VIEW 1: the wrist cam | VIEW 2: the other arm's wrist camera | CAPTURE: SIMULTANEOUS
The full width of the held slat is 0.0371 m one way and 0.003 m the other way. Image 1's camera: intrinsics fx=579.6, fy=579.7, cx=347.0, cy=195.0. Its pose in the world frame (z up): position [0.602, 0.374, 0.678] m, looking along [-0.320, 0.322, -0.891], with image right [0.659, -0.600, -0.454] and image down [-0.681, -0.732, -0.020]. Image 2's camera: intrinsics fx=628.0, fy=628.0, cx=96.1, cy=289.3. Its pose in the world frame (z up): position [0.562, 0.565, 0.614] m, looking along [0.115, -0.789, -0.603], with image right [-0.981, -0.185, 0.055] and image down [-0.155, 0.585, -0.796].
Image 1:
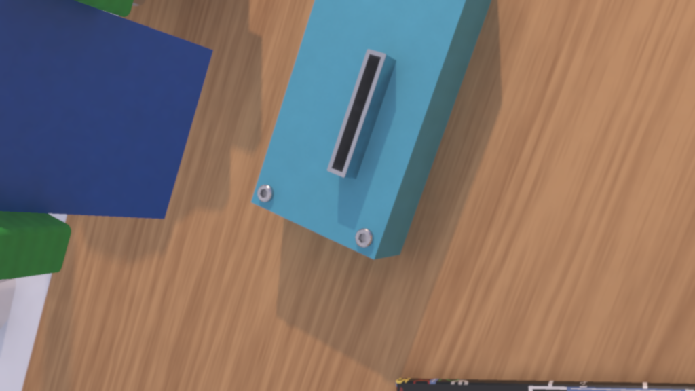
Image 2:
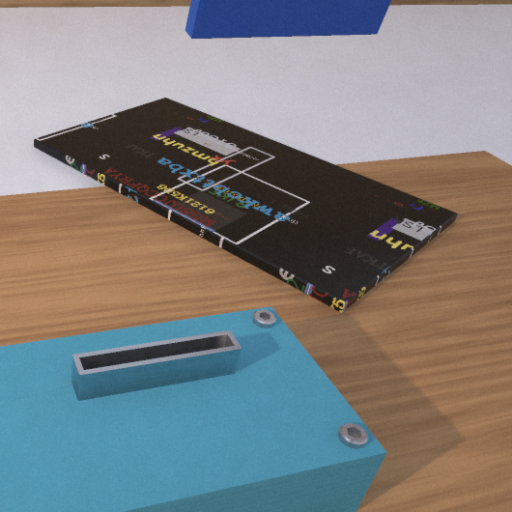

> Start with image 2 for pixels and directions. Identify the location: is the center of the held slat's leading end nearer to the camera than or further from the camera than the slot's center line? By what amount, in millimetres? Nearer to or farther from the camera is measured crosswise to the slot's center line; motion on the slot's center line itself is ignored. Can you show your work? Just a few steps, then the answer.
Image 2: leading end at [284, 33], slot at [158, 351]
Image 1: leading end at [184, 134], slot at [355, 113]
Let g be the gap along the axis, d the offset away from image 2's camera, and s the offset to the right in image 2
s ≈ 12.8 mm
In image 2 it looks 59.2 mm out along the axis: 0.74 g + 0.67 d - 0.04 s = 59.2
In image 1 it looks 33.0 mm out along the axis: 0.46 g - 0.77 d + 0.45 s = 33.0
Solving: g = 73.2 mm, d = 8.3 mm
Answer: Further, 8.3 mm
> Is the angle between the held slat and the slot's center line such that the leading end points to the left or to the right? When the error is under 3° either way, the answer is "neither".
Left
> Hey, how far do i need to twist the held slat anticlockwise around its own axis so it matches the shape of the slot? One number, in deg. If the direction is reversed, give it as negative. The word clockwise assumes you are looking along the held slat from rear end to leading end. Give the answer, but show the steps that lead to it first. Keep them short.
Across its leading end, its midline runs from [187, 35] to [372, 31]
Matched to the slot, that would run from [187, 35] to [372, 31]
So it's rolled about 0°
Answer: 0
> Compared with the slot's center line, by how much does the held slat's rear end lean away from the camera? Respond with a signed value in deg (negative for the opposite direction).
-8
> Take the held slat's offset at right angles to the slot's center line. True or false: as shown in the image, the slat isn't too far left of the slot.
True
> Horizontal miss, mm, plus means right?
12.8 mm
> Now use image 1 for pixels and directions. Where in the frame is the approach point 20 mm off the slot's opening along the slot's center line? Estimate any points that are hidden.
[325, 103]
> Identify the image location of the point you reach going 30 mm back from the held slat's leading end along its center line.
[40, 106]
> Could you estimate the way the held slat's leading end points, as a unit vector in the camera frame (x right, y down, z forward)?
[0.58, 0.07, 0.81]
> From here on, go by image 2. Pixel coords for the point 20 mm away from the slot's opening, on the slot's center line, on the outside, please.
[168, 284]
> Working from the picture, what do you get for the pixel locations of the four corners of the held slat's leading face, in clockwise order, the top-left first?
[184, 31], [367, 27], [376, 34], [191, 39]
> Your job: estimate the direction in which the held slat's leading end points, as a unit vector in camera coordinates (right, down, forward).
[-0.10, 0.69, 0.72]
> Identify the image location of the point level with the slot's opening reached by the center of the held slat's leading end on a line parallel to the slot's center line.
[215, 339]
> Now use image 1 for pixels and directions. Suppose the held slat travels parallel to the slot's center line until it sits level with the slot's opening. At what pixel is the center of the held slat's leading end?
[343, 160]
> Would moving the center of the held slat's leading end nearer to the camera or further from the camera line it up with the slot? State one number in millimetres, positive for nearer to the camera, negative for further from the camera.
0.4
